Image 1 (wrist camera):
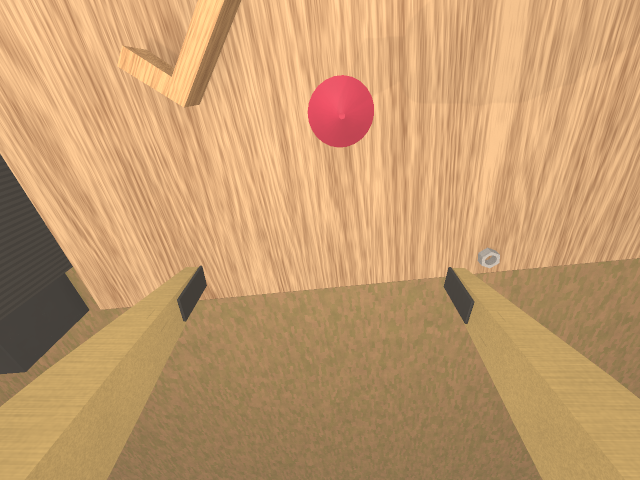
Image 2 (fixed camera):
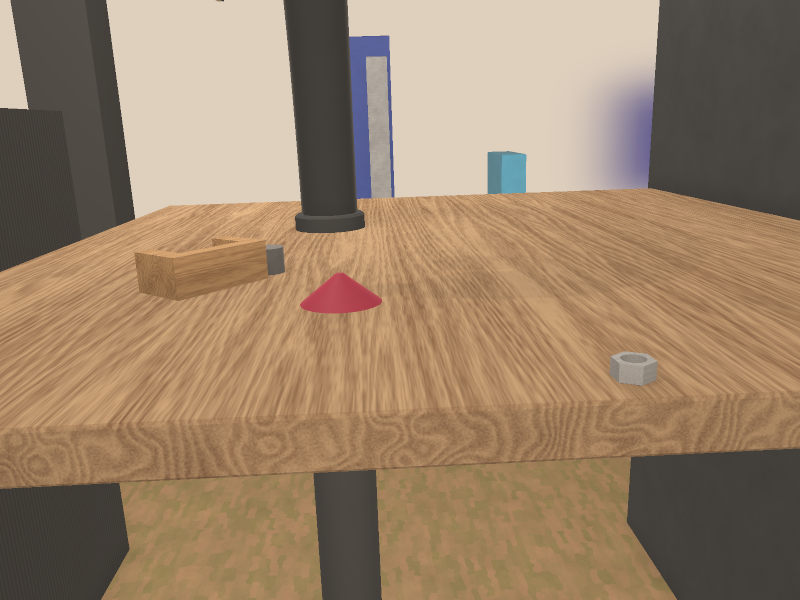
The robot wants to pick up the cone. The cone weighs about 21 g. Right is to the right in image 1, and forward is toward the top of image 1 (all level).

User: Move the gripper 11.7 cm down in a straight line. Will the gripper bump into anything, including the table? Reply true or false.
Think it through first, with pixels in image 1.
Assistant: Path of the gripper's tip: (324, 276) to (324, 179)
Height above the table: 20.5 cm to 8.8 cm
Nothing is in the way.
Answer: false
